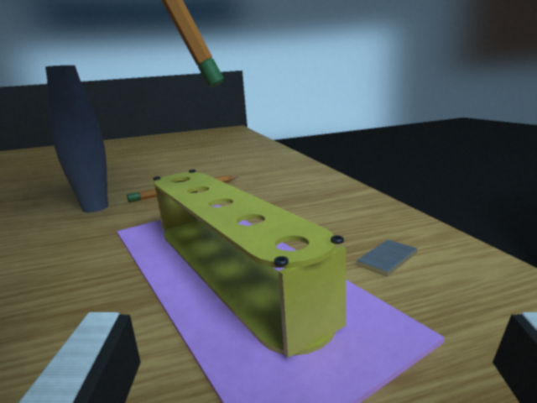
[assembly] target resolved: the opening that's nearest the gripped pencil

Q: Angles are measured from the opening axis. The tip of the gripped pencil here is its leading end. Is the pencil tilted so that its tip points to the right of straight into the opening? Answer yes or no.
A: yes

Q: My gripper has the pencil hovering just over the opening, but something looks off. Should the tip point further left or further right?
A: Further left.

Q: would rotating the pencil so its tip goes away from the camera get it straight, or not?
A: yes

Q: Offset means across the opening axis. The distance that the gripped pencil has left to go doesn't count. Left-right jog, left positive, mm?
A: 5.8 mm

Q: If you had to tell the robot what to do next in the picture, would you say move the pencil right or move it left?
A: I'd say move it left.

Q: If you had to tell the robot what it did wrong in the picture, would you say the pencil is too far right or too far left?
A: I'd say it's too far right.
